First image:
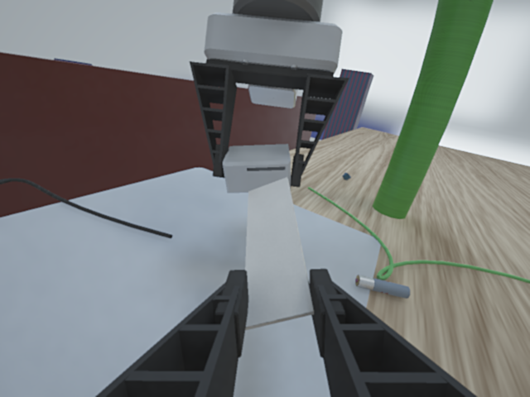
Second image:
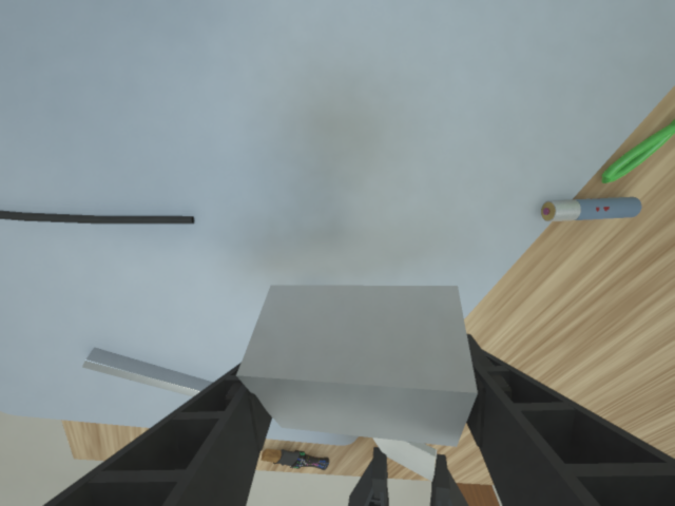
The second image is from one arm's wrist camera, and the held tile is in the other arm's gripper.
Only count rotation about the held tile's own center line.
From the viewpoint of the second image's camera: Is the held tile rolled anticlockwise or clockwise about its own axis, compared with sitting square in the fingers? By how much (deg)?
20° clockwise
